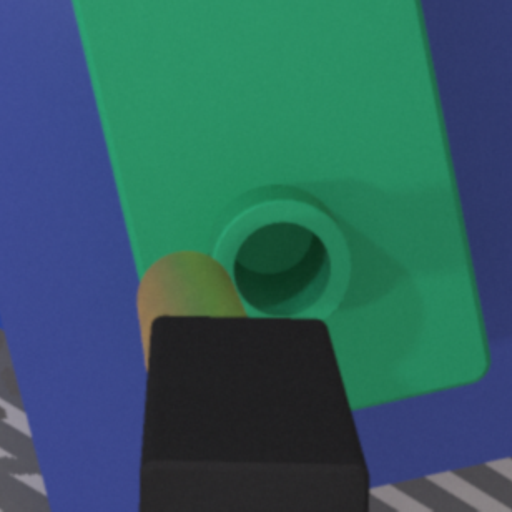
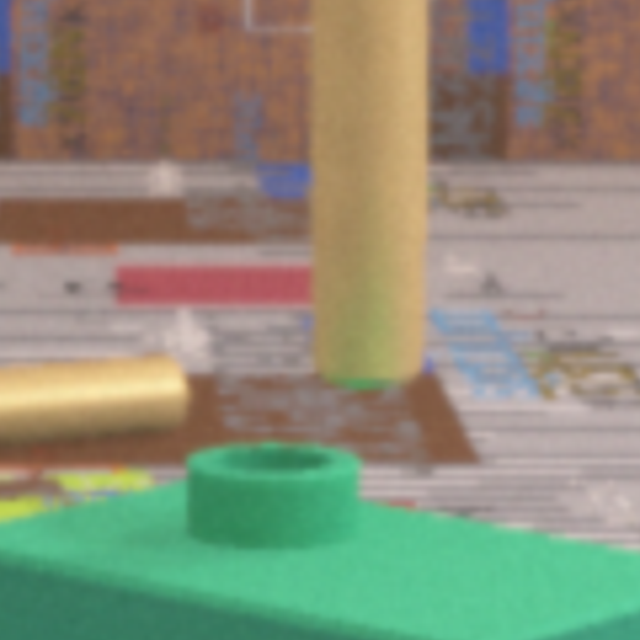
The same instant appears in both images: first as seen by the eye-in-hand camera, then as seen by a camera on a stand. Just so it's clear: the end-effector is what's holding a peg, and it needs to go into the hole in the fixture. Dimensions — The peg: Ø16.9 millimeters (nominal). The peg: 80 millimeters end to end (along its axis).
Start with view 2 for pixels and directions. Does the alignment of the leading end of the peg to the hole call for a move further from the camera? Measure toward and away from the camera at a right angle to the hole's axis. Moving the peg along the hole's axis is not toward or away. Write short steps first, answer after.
View 2: tip at (368, 378), hole at (273, 460)
View 1: tip at (185, 295), hole at (282, 269)
Let g be the gap along the axis, d the offset away from view 2's camera, and s the offset to the right in view 2
s ≈ 14.0 mm
In view 2 it looks 12.4 mm out along the axis: 0.98 g + 0.2 d = 12.4
In view 1 it looks -17.3 mm across the axis (right is positive): -0.83 d - 0.56 s = -17.3
Solving: g = 10.3 mm, d = 11.4 mm
Answer: No
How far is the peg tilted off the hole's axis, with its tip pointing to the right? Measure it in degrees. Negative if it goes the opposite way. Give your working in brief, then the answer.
Tip at (368, 378)
50 mm back along its center line: (369, 50)
If it were straight, that would be at (371, 46)
The difference has a component of 1.6 px to the left
At about 6.76 px/mm, that's 1.6 / 6.76 = 0.2 mm
Its tail end leans asin(0.2 / 50) = 0° that way
Answer: 0
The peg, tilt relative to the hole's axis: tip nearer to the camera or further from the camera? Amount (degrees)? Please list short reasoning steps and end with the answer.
If it were straight, the peg would be seen about 80° from end-on
It's seen about 75° from end-on
Its tail end leans 80 - 75 = 5° nearer to the camera, so its tip points further from the camera
Answer: 5 degrees further
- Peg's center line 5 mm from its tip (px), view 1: (187, 304)
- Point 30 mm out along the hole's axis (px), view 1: (305, 335)
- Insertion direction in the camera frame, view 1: [-0.02, -0.13, 0.99]
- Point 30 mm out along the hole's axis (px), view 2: (274, 259)
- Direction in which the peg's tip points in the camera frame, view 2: [-0.01, 0.97, 0.23]
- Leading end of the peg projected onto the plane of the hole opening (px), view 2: (367, 445)
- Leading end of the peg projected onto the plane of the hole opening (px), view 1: (183, 274)
